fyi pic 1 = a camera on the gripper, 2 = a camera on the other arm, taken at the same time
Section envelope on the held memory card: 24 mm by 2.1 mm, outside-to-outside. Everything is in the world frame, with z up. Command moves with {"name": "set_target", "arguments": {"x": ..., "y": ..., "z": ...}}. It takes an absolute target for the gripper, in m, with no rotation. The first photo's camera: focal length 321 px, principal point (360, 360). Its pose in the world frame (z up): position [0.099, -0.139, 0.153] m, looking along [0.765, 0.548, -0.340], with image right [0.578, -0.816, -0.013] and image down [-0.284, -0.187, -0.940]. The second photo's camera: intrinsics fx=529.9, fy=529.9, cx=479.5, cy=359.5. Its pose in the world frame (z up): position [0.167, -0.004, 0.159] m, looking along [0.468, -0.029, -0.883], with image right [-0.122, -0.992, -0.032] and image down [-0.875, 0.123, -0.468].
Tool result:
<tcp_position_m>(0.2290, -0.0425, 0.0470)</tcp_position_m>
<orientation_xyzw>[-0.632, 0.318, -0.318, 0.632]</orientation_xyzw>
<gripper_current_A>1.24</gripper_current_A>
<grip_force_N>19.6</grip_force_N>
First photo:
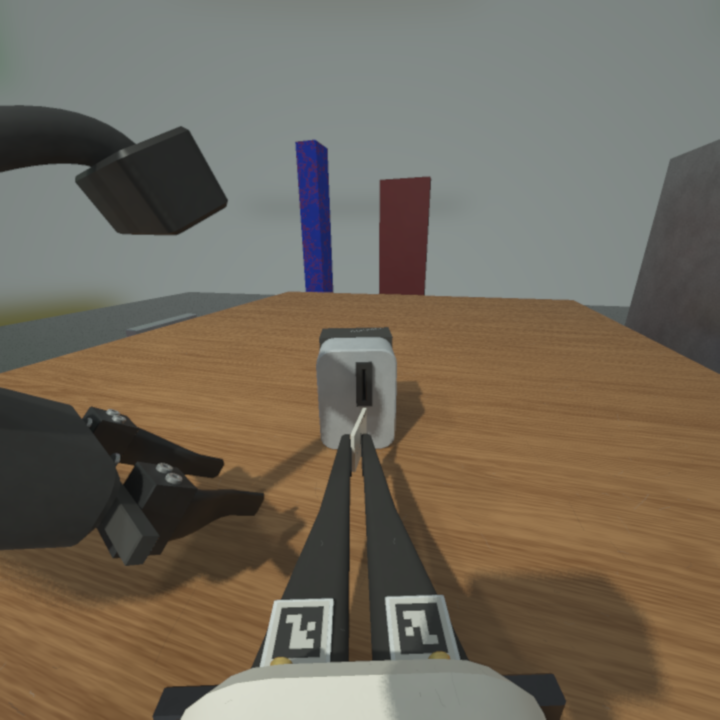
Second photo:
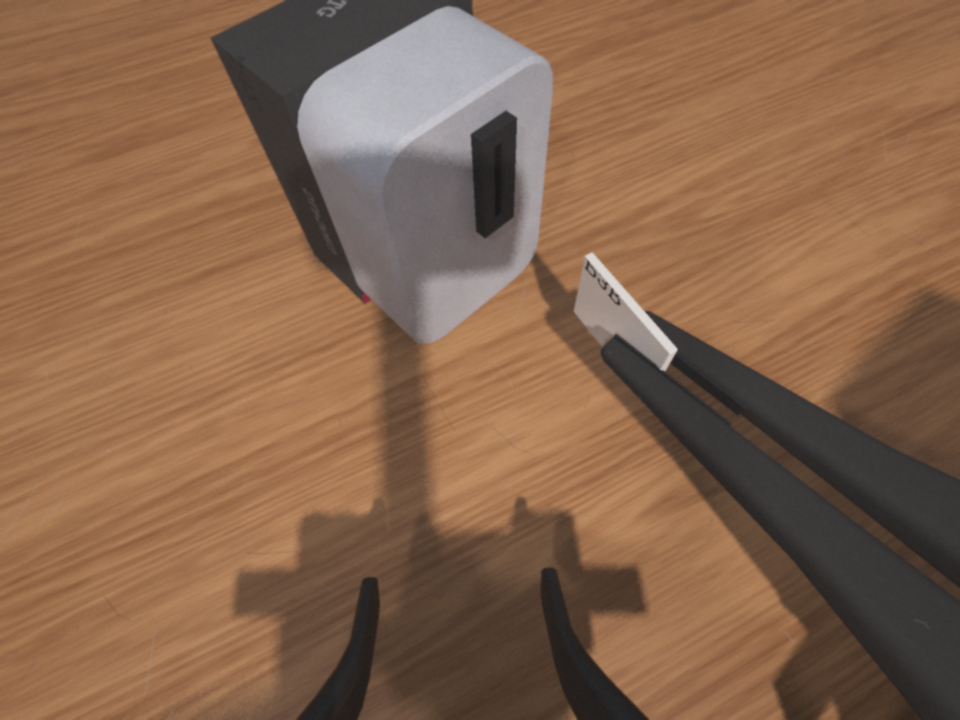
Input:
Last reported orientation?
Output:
[-0.632, 0.318, -0.318, 0.632]

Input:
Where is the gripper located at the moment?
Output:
(0.2290, -0.0425, 0.0470)

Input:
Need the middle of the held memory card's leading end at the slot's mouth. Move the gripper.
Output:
{"name": "set_target", "arguments": {"x": 0.2547, "y": -0.0243, "z": 0.0599}}

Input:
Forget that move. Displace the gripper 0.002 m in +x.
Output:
{"name": "set_target", "arguments": {"x": 0.2310, "y": -0.0425, "z": 0.0470}}
